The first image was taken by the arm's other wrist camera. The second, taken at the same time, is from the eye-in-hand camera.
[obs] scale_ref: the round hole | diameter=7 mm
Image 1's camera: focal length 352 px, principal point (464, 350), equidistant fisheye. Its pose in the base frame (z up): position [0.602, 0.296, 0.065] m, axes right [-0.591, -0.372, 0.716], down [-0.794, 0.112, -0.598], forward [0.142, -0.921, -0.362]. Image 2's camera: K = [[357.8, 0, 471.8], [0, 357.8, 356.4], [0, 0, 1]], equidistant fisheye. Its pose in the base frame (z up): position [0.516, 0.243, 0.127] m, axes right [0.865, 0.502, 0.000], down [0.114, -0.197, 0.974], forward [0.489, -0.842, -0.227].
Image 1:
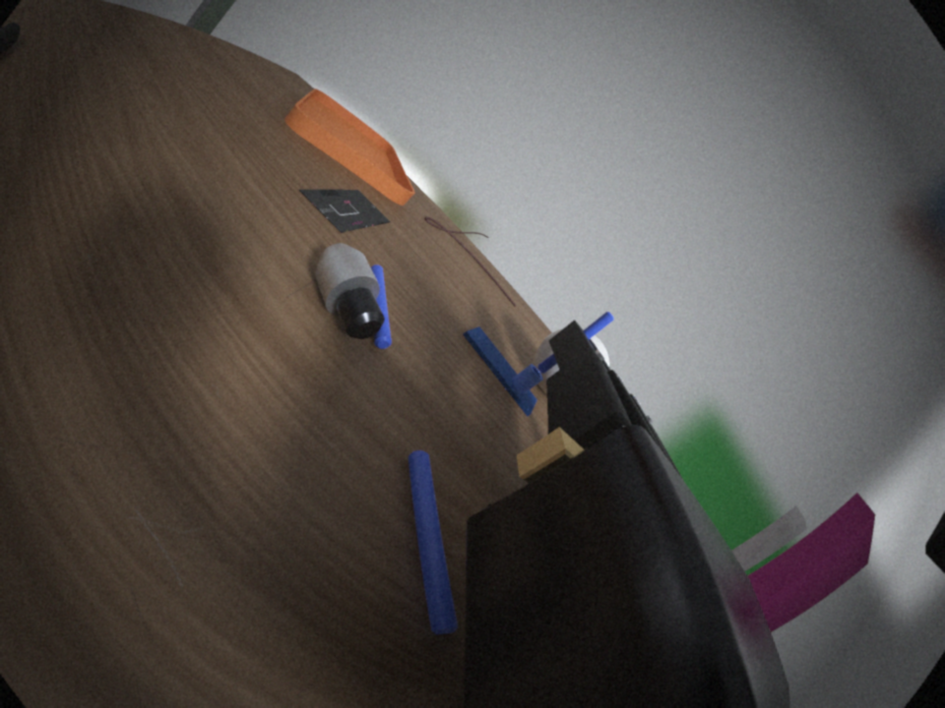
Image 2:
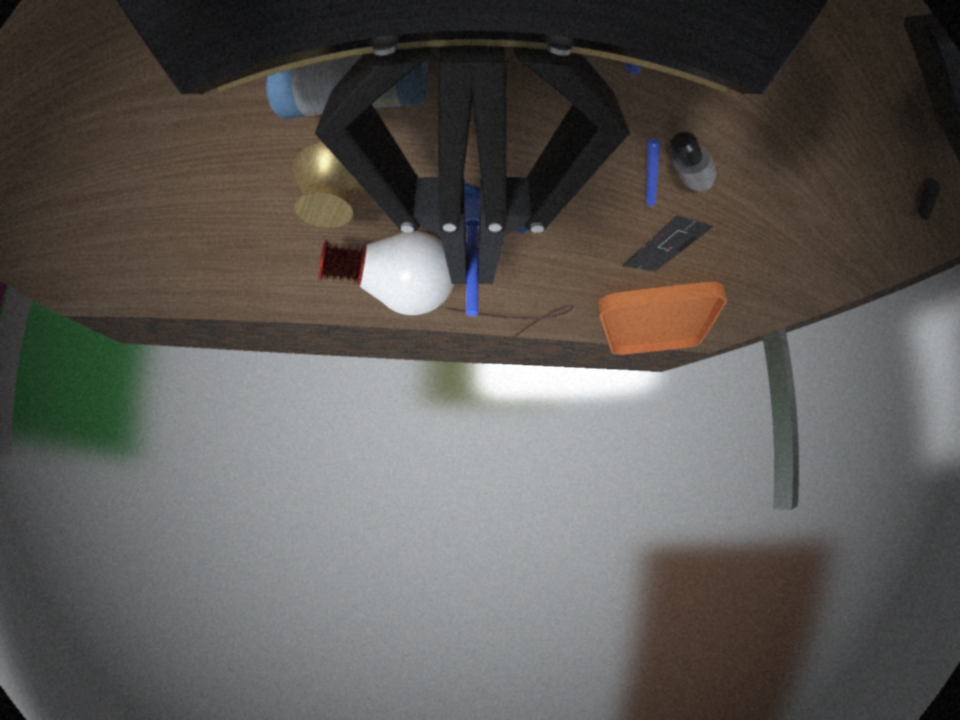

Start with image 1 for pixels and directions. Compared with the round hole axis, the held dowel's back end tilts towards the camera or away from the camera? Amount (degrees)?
0°
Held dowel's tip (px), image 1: (539, 370)
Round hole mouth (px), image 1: (536, 372)
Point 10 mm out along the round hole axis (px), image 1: (550, 361)
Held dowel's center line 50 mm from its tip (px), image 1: (611, 314)
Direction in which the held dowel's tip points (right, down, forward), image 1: [-0.72, 0.60, 0.36]
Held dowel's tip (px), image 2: (472, 227)
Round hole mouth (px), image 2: (472, 224)
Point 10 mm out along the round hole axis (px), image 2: (472, 239)
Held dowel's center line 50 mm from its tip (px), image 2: (472, 315)
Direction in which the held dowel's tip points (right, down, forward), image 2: [0.00, -0.97, 0.23]
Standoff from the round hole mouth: 2.0 mm
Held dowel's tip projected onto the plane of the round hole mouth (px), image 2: (472, 224)
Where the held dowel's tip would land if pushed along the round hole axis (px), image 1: (537, 372)
